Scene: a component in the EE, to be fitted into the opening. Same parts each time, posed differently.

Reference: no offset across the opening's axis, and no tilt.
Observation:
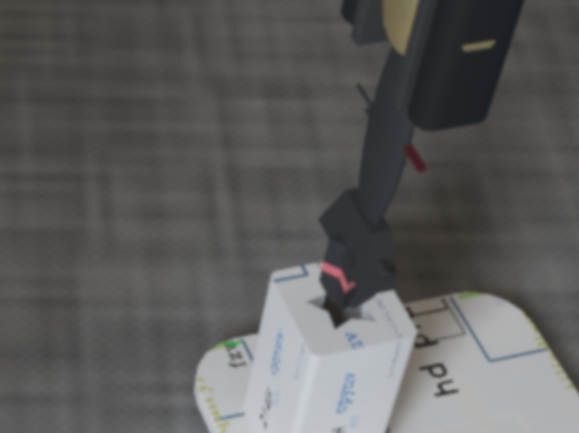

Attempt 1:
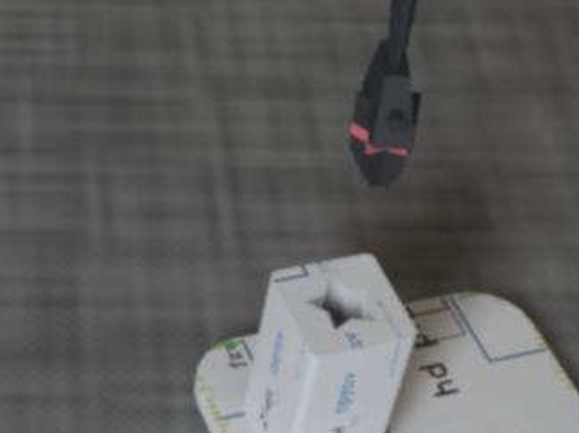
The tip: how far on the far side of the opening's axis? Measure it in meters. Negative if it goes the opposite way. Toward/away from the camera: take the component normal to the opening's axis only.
-0.002
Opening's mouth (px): [343, 303]

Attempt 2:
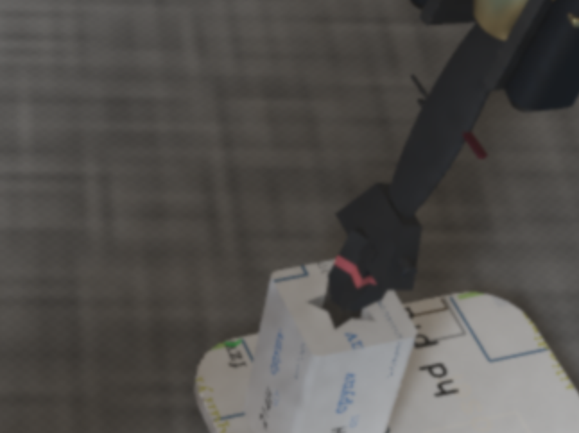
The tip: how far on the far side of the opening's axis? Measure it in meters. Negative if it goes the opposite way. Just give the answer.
-0.004
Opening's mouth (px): [343, 303]

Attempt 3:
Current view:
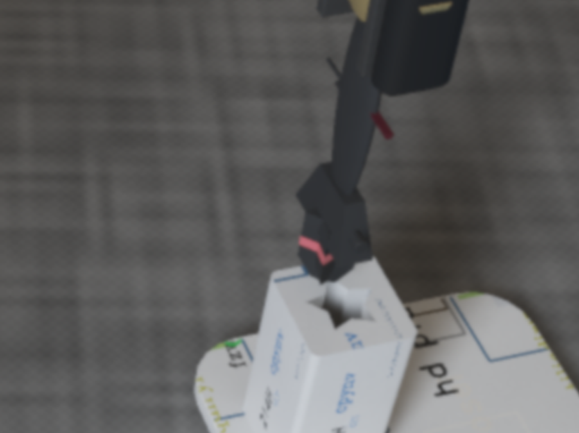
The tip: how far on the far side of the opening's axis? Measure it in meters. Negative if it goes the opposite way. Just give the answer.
0.005
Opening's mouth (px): [343, 303]

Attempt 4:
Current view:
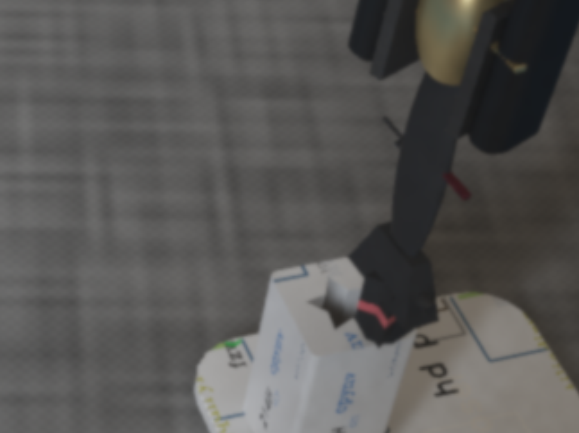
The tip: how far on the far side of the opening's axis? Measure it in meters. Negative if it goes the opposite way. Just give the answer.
-0.006
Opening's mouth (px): [343, 303]

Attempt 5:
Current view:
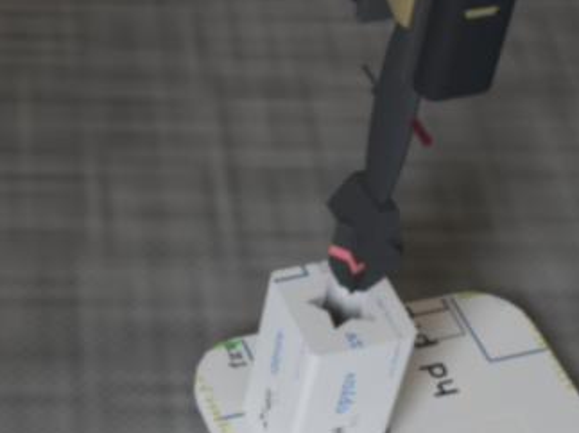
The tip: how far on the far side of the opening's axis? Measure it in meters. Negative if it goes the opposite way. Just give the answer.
0.003
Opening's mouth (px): [343, 303]
